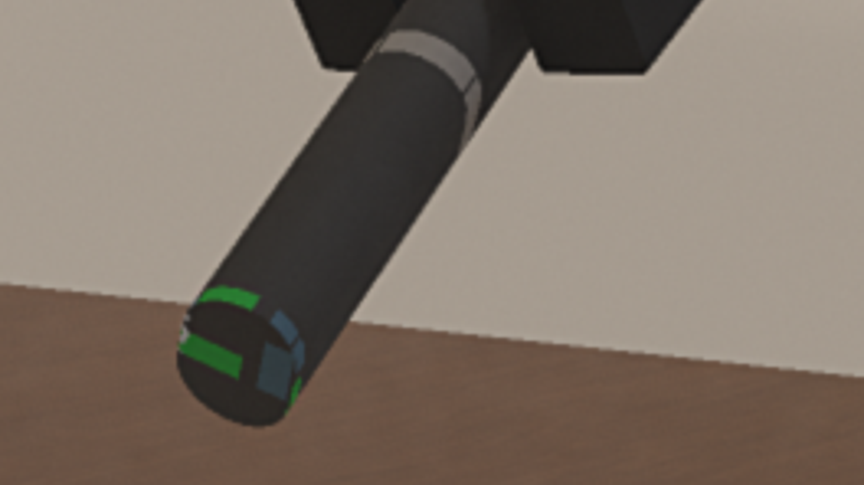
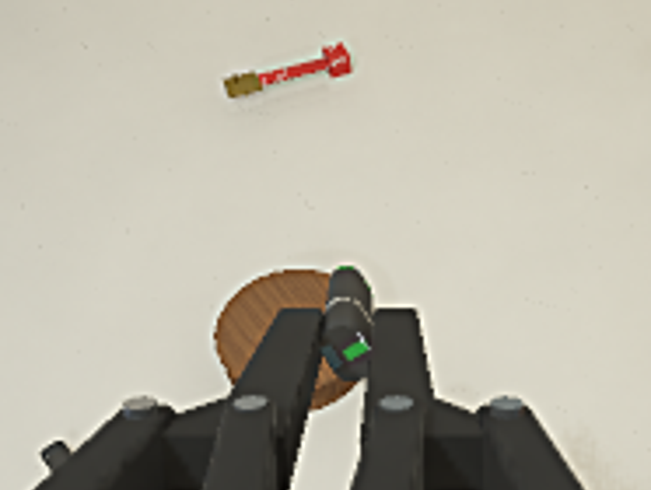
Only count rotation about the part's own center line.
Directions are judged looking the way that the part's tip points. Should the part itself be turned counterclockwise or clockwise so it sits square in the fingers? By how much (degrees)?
30 degrees clockwise
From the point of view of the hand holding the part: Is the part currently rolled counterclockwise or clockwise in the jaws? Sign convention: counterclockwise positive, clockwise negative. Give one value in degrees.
30
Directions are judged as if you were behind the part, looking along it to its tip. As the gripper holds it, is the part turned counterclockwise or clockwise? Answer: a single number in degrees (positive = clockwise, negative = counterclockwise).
-30
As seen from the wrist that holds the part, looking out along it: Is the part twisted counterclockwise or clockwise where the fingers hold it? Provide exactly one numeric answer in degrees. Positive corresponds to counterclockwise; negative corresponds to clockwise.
30
